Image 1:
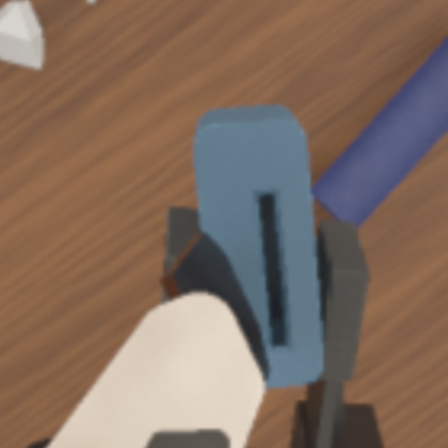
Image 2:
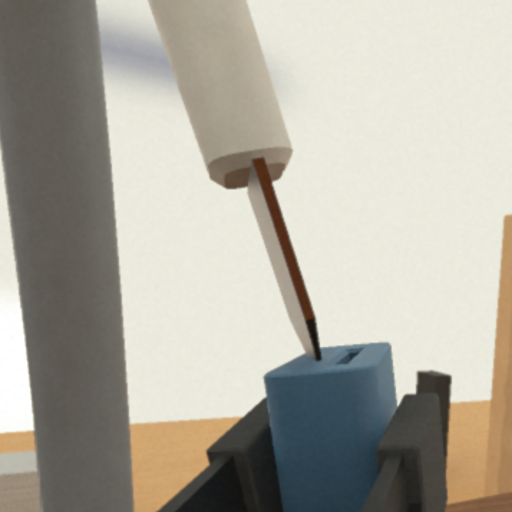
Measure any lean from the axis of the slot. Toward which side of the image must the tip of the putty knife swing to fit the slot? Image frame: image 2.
Left
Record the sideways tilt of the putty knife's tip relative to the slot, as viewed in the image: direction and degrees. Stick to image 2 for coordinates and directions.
Right, 10°
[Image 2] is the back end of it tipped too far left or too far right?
left
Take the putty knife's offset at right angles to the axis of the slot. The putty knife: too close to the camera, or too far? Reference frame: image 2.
Too close
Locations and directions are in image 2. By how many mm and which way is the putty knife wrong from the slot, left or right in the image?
6.2 mm left
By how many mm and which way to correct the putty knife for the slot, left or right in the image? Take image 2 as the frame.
6.2 mm right
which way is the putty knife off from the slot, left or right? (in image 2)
left
